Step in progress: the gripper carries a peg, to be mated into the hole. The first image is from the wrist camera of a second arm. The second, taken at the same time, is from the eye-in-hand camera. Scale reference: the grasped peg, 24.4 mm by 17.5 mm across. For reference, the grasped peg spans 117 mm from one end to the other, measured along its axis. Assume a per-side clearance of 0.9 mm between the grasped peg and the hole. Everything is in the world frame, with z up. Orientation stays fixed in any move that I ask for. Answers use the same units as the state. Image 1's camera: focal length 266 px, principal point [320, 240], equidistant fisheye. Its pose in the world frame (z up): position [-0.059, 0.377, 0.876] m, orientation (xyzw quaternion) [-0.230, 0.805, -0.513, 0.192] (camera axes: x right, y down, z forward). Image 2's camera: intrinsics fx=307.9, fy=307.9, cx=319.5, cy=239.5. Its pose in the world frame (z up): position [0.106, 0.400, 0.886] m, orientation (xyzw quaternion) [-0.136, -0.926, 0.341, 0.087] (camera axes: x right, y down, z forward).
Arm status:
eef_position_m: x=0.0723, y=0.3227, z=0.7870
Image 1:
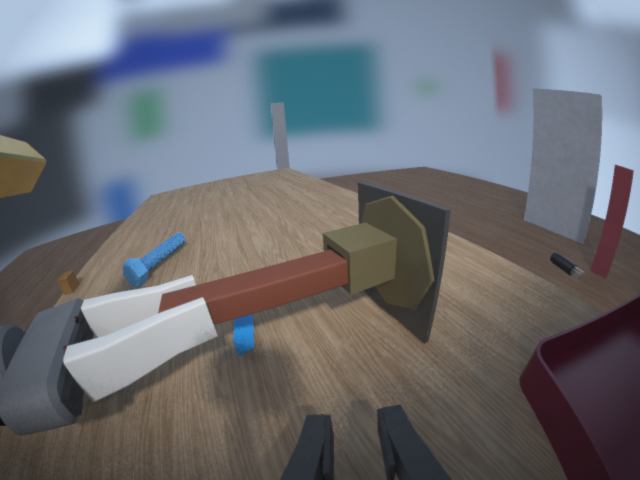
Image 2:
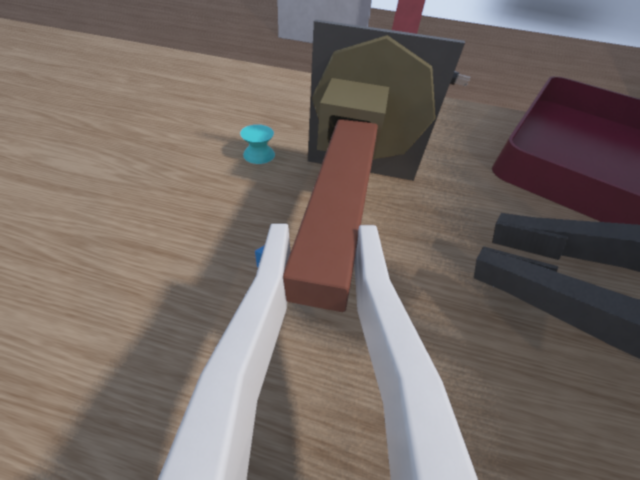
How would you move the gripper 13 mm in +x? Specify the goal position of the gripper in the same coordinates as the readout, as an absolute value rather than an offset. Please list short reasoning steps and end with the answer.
Now at x=0.0723, y=0.3227, z=0.7870
Move by x=0.0130, y=0.0000, z=0.0000
x: 0.0723 + 0.0130 = 0.0853
y: 0.3227 + 0.0000 = 0.3227
z: 0.7870 + 0.0000 = 0.7870
So: x=0.0853, y=0.3227, z=0.7870
